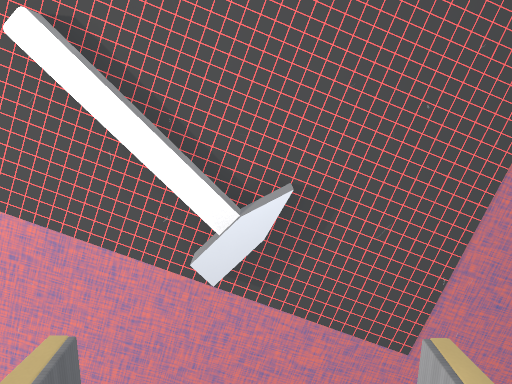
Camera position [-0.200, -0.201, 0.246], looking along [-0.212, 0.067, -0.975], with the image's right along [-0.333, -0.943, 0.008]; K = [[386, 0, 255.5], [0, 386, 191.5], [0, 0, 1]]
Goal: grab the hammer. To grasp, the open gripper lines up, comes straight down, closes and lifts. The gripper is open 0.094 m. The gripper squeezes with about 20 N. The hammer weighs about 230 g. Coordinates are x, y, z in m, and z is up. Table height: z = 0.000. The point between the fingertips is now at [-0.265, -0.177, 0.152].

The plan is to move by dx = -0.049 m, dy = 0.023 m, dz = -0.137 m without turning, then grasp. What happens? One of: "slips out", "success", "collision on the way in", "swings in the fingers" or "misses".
misses

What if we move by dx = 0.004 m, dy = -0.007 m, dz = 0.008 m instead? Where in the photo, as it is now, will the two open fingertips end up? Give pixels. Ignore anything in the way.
[83, 358] and [452, 360]

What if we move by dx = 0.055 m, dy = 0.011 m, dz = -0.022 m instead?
[1, 171] and [310, 175]

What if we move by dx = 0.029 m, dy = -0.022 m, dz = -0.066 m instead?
[164, 186] and [386, 188]

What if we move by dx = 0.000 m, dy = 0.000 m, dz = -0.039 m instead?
[125, 291] and [375, 293]

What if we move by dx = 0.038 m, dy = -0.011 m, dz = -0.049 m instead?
[119, 184] and [367, 187]

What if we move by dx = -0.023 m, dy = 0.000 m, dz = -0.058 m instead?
[161, 317] and [376, 319]
